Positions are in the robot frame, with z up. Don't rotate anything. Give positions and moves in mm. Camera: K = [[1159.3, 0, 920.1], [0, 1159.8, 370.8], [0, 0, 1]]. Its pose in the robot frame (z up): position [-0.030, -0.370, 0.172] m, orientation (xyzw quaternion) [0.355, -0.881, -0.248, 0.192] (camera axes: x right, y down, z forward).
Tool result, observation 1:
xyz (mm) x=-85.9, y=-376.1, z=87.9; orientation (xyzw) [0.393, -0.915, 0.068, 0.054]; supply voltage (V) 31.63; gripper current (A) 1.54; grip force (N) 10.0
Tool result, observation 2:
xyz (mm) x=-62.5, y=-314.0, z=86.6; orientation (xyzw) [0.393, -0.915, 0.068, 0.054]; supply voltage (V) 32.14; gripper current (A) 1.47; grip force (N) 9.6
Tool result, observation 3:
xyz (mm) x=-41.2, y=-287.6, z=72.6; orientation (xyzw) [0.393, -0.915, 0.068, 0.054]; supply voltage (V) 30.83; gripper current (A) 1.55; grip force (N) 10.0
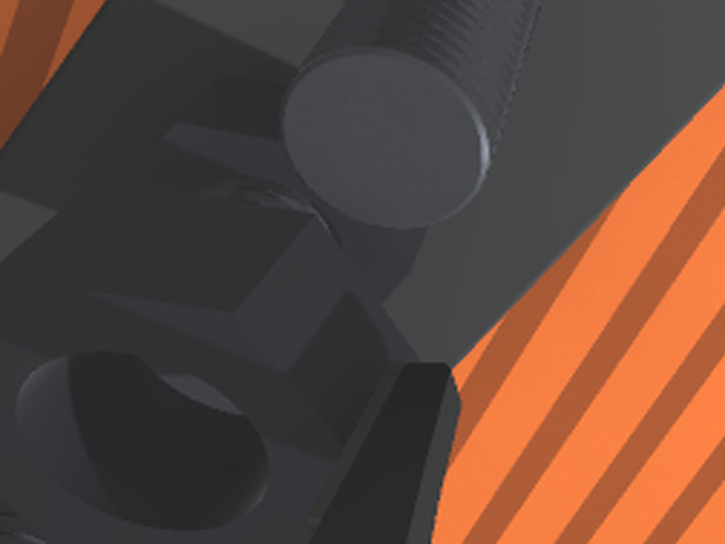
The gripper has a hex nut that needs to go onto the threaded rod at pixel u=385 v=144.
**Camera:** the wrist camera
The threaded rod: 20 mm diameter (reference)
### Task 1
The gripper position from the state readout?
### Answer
x=-41.2, y=-287.6, z=72.6

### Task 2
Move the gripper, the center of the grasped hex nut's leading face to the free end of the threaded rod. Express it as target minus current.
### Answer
x=0.0, y=-23.4, z=-7.4

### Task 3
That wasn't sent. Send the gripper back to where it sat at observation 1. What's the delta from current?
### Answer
x=-44.7, y=-88.5, z=15.3
